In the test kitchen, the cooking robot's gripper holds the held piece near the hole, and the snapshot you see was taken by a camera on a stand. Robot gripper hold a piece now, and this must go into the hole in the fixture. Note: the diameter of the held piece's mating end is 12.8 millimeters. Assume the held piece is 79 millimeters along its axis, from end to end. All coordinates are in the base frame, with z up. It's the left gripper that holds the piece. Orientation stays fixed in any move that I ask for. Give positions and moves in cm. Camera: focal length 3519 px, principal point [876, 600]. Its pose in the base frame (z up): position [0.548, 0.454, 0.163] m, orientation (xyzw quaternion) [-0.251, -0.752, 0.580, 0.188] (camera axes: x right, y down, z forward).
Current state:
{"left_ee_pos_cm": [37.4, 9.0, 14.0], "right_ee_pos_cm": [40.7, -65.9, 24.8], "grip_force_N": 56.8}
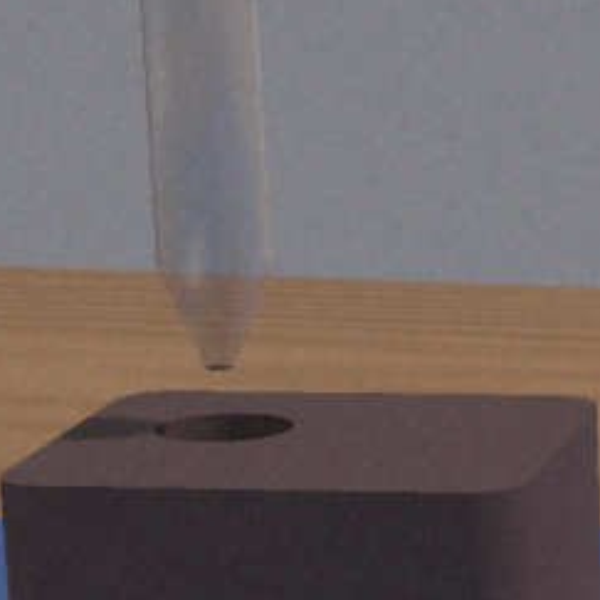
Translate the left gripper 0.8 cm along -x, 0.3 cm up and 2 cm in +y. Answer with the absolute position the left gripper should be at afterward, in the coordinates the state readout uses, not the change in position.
[36.6, 11.0, 14.3]
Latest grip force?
56.8 N
